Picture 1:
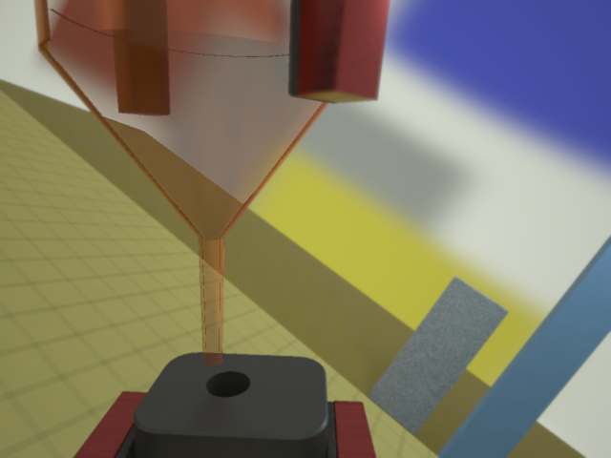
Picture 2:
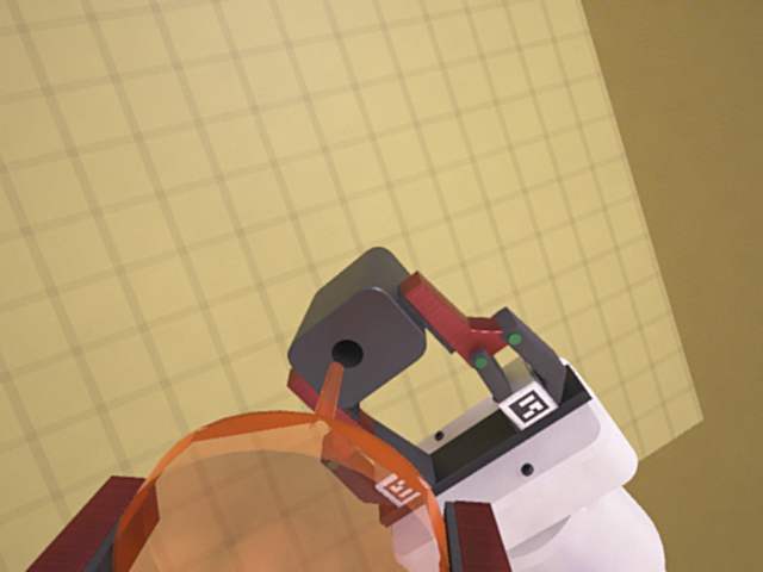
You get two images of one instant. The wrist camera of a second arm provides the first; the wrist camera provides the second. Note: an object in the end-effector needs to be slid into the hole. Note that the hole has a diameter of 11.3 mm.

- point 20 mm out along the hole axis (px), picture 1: [228, 311]
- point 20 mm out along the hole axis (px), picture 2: [340, 384]
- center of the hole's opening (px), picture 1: [228, 383]
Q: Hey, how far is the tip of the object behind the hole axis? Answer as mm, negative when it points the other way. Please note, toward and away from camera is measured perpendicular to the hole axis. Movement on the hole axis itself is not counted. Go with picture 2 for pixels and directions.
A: 3.1
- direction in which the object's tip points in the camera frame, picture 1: [-0.03, 0.98, 0.19]
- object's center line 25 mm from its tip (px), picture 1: [211, 267]
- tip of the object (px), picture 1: [212, 360]
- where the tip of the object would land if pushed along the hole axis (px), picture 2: [338, 359]
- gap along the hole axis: 6.1 mm
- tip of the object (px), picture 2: [336, 368]
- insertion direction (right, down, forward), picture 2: [0.04, -0.33, 0.94]
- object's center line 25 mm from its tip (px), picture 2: [325, 411]
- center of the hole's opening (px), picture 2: [347, 353]
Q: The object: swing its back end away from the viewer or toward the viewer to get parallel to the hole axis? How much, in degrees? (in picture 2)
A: 0°
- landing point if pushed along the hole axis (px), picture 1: [213, 382]
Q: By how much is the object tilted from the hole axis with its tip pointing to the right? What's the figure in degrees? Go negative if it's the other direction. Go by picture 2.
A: 0
